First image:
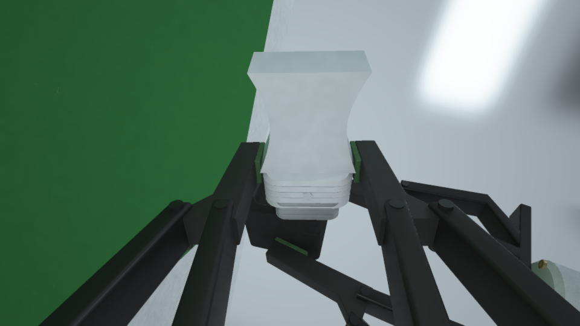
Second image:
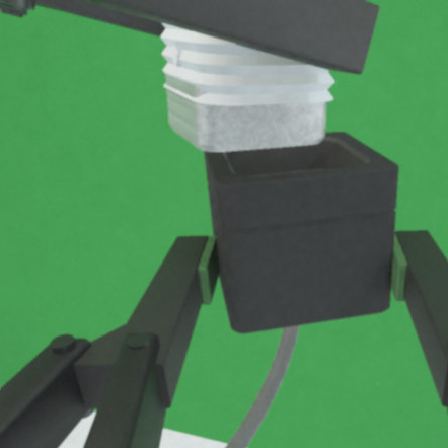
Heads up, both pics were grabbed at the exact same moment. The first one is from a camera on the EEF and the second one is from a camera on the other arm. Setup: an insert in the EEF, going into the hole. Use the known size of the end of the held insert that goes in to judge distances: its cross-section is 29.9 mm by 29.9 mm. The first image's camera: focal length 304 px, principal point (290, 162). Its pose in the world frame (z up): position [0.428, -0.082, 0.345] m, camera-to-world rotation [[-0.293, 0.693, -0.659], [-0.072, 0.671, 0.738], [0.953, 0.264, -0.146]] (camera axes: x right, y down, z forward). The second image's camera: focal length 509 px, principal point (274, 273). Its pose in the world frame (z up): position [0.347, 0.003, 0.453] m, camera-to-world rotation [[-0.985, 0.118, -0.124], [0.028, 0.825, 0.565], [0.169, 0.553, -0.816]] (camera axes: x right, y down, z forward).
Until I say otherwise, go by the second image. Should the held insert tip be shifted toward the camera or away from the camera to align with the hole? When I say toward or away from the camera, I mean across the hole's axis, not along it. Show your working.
The second image: tip at (244, 135), hole at (291, 154)
The first image: tip at (307, 197), hole at (289, 183)
Let g be the gap along the axis, d the offset away from the second image's camera, and s the offset to the right in the second image
s ≈ -11.6 mm
In the second image it looks 4.8 mm out along the axis: 0.97 g + 0.24 d + 0.01 s = 4.8
In the first image it looks 8.5 mm across the axis (right is positive): -0.88 d + 0.48 s = 8.5
Solving: g = 9.0 mm, d = -16.0 mm
So: away

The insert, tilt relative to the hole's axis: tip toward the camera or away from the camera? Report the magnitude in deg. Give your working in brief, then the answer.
Tip at (244, 135)
10 mm back along its center line: (244, 90)
If it were straight, that would be at (240, 90)
The difference has a component of 0.1 px away from the camera
At about 0.63 px/mm, that's 0.1 / 0.63 = 0.2 mm
Its rear end leans asin(0.2 / 10) = 1° that way, so its tip points toward the camera
So: toward, 1°

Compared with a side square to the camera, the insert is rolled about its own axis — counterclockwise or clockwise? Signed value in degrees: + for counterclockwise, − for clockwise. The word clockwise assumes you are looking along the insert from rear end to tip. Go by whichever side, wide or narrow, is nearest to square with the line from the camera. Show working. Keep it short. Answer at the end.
Across its tip, its midline runs from (185, 139) to (297, 131)
Square to the camera, that would run from (183, 134) to (304, 136)
So it's rolled about 22° counterclockwise
So: 22

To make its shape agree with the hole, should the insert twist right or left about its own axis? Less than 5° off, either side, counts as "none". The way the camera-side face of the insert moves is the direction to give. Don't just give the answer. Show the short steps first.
Across its tip, its midline runs from (185, 139) to (297, 131)
Matched to the hole, that would run from (183, 136) to (302, 134)
So it's rolled about 13° right
So: left

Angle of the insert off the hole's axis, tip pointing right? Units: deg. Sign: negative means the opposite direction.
-4
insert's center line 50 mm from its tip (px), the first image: (308, 113)
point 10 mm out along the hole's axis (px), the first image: (288, 171)
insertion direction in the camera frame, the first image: [0.05, 0.70, 0.71]
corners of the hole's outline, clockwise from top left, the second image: (223, 146), (332, 135), (372, 163), (238, 177)
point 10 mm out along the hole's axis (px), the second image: (289, 116)
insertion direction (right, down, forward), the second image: [0.05, 0.89, 0.46]
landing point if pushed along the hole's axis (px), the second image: (247, 173)
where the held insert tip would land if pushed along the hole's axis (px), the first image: (307, 208)
